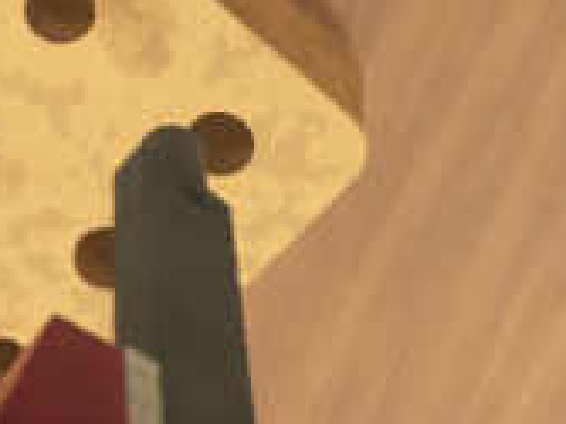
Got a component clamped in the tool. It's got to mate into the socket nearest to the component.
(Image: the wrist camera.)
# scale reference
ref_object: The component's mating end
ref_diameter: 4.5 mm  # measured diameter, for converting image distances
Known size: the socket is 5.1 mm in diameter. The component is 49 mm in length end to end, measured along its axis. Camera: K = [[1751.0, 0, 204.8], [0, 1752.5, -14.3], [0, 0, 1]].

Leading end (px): (170, 151)
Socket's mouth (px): (218, 144)
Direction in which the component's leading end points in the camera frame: [-0.05, -0.43, 0.90]
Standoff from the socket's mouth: 7 mm
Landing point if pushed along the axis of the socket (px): (178, 114)
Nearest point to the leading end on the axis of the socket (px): (213, 183)
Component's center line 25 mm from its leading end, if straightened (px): (130, 338)
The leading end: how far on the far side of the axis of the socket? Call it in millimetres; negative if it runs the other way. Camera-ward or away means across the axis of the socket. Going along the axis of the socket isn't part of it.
-2
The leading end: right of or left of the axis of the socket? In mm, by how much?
Left, 3 mm
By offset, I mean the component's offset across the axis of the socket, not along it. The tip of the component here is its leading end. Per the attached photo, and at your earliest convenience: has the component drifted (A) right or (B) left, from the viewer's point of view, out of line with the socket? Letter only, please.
B
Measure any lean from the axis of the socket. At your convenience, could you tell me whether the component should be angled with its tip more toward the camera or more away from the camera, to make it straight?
Away
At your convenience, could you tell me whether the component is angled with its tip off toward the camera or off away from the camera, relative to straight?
Toward
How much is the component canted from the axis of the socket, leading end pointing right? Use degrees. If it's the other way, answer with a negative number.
-8
